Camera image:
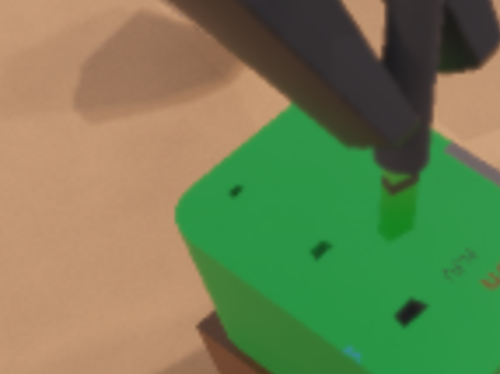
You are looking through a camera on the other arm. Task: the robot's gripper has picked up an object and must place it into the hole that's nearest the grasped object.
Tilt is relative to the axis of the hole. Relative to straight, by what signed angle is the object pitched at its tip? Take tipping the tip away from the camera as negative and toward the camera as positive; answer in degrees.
+9°

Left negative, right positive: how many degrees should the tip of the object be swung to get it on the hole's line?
12°

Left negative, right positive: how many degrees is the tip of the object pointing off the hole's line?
-12°
